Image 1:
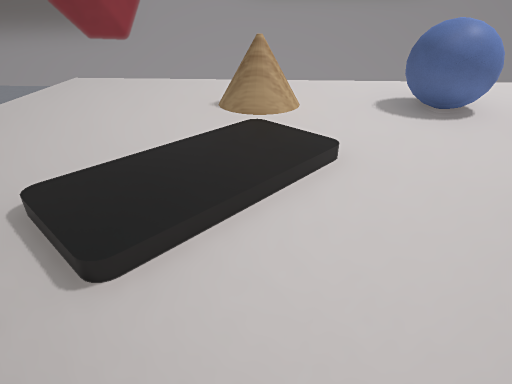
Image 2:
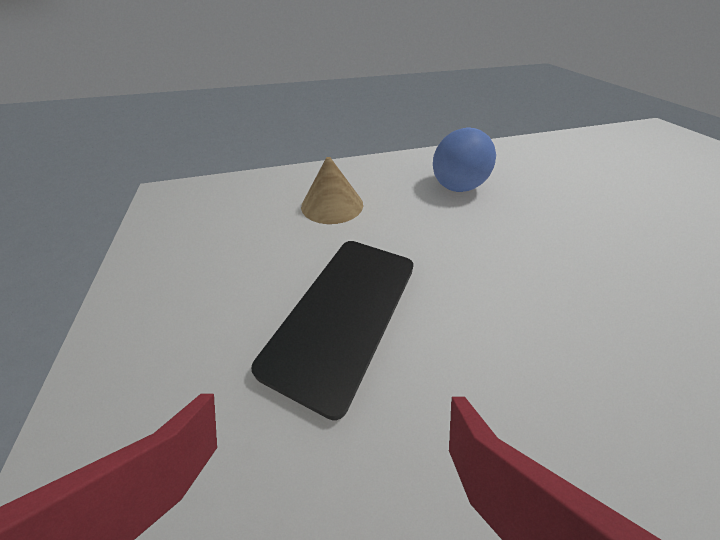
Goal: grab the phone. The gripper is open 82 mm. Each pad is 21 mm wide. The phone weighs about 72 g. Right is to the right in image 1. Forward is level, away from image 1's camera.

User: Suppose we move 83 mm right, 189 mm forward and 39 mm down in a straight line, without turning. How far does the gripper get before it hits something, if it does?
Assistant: All the way
